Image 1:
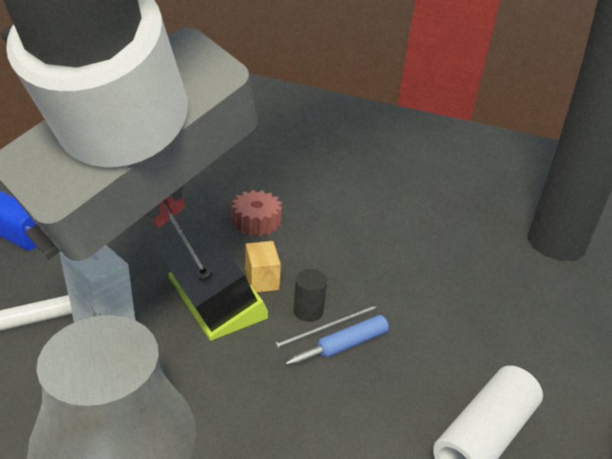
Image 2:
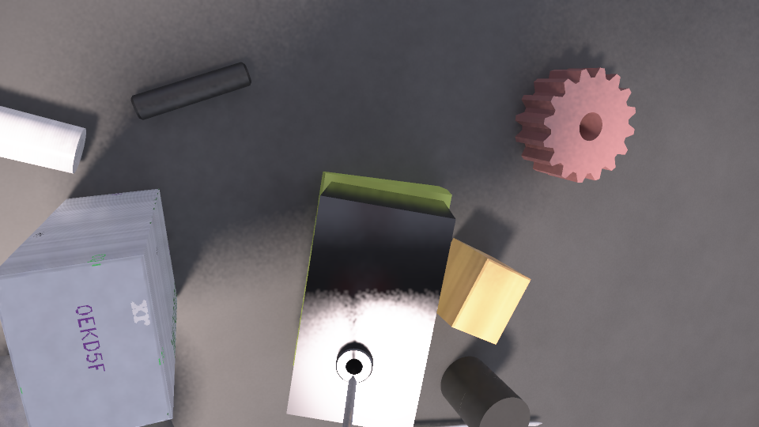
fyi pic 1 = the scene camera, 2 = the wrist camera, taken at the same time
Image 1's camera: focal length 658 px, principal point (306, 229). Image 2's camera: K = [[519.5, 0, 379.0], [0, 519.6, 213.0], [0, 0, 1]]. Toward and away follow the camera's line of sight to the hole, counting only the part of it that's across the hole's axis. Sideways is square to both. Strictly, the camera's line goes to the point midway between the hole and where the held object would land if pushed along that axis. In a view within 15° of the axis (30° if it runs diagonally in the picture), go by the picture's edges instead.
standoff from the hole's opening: 2.7 mm
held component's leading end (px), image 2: (353, 375)
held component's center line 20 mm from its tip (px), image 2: (348, 418)
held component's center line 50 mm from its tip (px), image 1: (172, 218)
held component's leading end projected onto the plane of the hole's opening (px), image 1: (204, 272)
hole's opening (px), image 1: (202, 271)
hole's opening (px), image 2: (354, 366)
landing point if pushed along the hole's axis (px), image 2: (353, 371)
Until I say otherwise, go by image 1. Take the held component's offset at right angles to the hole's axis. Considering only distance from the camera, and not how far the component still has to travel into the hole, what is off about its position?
It is too close to the camera
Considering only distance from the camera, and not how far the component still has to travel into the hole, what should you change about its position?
Move it farther from the camera
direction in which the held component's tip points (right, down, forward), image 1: [0.24, 0.63, 0.74]
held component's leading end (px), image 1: (202, 269)
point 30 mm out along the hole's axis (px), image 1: (185, 241)
